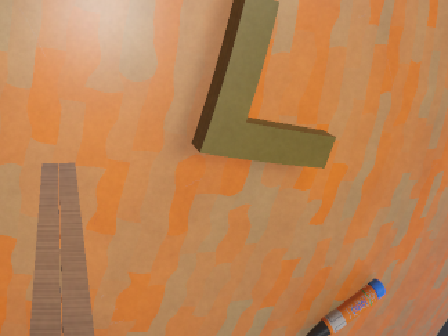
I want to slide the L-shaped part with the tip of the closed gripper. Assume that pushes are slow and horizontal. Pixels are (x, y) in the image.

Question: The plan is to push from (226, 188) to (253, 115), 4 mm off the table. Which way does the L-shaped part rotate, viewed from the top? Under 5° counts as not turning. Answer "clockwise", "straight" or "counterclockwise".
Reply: straight
